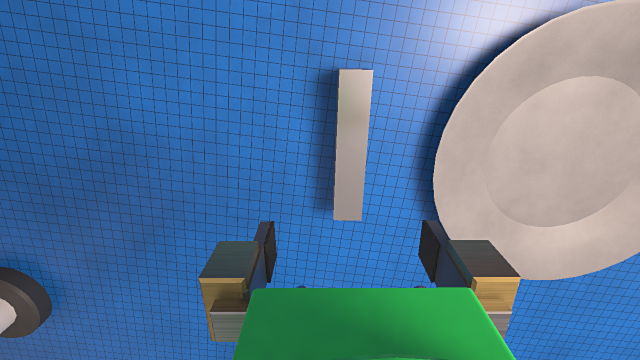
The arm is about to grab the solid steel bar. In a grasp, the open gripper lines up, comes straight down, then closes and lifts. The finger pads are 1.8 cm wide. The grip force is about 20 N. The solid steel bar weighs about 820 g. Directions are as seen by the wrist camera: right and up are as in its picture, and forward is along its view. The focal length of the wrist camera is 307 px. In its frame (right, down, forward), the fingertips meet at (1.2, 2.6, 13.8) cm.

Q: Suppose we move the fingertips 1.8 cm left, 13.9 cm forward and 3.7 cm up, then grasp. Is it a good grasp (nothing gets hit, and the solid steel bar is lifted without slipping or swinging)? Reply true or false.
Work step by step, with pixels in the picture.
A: Open fingertips: (277, 167) and (349, 167)
Their height above the table: 1.7 cm
Way in: a finger hits the solid steel bar at (352, 163).
Answer: false

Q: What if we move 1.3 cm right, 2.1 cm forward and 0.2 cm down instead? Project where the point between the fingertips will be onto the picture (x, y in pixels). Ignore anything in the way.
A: (368, 233)

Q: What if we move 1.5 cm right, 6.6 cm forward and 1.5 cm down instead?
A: (361, 242)
